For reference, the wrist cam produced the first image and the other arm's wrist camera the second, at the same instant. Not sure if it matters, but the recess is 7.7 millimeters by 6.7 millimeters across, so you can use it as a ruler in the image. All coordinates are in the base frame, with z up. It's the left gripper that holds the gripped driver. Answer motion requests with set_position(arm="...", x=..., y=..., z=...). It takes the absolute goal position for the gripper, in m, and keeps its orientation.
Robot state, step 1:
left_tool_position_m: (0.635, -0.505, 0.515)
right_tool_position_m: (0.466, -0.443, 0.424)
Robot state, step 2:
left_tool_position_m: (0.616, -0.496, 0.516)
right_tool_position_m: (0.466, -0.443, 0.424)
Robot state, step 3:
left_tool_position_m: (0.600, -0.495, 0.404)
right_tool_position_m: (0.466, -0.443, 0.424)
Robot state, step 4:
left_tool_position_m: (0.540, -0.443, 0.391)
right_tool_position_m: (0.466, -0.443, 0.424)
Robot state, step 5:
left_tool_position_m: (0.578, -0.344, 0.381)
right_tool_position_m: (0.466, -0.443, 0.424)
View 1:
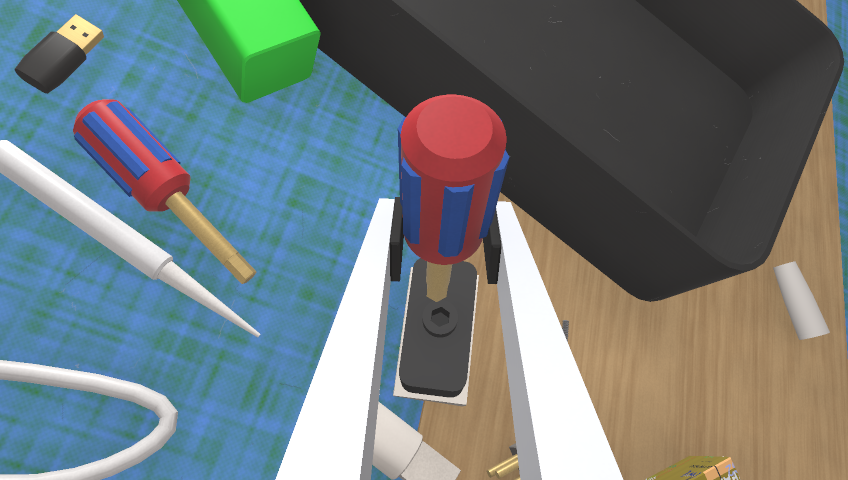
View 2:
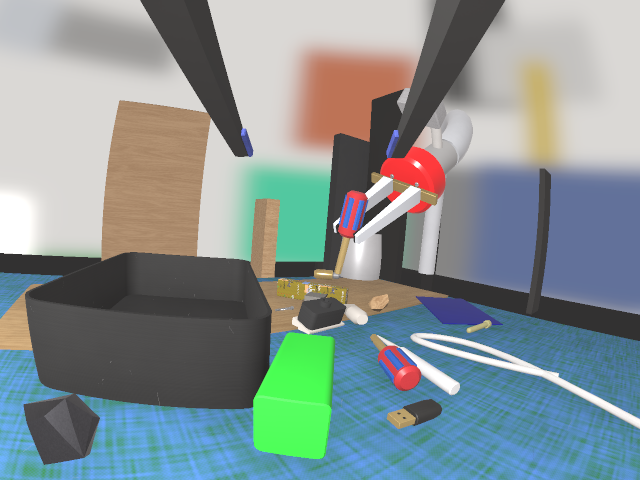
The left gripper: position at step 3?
(0.600, -0.495, 0.404)
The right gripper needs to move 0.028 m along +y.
set_position(arm="right", x=0.466, y=-0.415, z=0.424)
